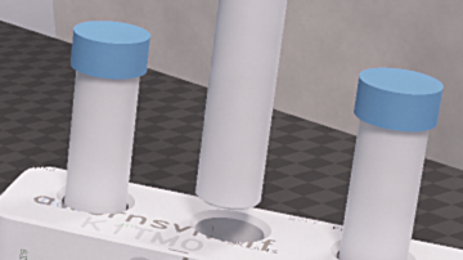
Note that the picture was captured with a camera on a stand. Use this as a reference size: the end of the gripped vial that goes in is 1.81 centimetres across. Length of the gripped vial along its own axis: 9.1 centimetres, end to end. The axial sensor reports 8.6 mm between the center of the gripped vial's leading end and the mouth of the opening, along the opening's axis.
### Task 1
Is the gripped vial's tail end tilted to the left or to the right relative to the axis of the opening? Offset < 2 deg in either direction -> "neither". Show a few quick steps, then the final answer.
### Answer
Tip at (227, 198)
50 mm back along its center line: (248, 28)
If it were straight, that would be at (248, 28)
The difference has a component of 0.0 px to the right
At about 3.74 px/mm, that's 0.0 / 3.74 = 0.0 mm
Its tail end leans asin(0.0 / 50) = 0° that way
So: neither
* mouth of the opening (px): (230, 225)
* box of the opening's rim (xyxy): [195, 211, 265, 240]
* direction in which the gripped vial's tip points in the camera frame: [-0.06, 0.95, 0.31]
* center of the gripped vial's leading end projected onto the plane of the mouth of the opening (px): (224, 226)
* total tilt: 0 deg
